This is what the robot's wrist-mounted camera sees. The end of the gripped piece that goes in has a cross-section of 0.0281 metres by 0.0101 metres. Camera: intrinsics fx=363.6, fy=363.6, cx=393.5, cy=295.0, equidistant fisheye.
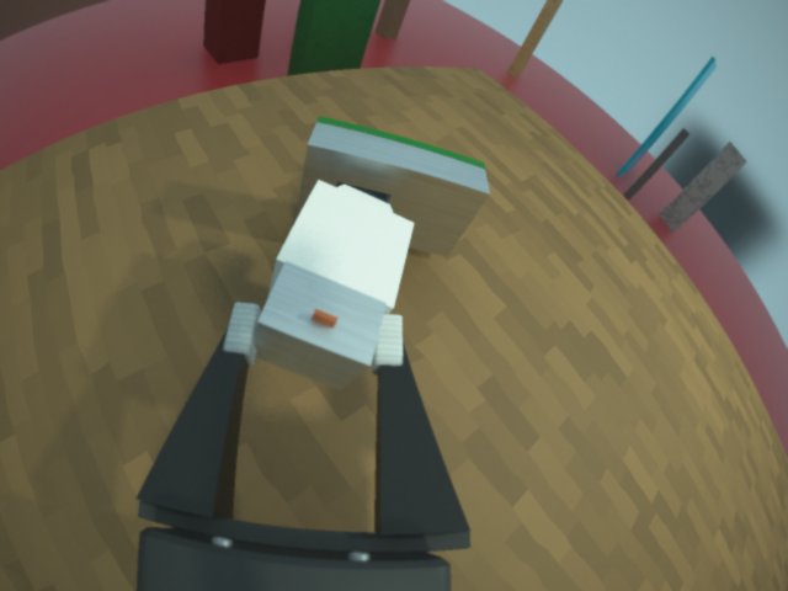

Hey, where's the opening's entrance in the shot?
[362, 195]
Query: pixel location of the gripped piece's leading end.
[364, 200]
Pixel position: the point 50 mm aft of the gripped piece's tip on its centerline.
[332, 282]
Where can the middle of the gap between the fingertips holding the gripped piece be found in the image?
[317, 316]
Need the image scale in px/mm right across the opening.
1.9
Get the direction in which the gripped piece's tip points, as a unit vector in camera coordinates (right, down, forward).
[0.20, -0.81, 0.55]
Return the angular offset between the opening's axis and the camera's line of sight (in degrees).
42°
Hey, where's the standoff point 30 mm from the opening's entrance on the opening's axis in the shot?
[355, 237]
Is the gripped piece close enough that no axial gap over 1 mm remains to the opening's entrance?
no
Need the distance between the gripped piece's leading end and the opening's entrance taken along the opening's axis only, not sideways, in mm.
13.0 mm
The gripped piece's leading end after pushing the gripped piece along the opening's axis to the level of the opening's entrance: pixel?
[367, 183]
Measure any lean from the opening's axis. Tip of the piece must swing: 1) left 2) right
1
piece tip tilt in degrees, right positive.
9
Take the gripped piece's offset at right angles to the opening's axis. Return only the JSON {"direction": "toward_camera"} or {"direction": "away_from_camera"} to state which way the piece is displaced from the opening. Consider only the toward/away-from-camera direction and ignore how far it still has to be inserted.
{"direction": "toward_camera"}
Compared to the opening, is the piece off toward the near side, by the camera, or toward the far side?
Toward the near side, 8.8 mm.
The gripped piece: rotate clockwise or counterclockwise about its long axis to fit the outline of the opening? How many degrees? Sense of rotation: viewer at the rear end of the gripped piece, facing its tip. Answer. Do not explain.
counterclockwise, 7°
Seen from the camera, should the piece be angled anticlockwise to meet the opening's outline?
Yes
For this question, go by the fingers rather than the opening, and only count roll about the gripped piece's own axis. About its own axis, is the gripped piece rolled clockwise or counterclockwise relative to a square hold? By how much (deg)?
clockwise, 16°
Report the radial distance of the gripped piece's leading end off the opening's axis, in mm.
8.9 mm
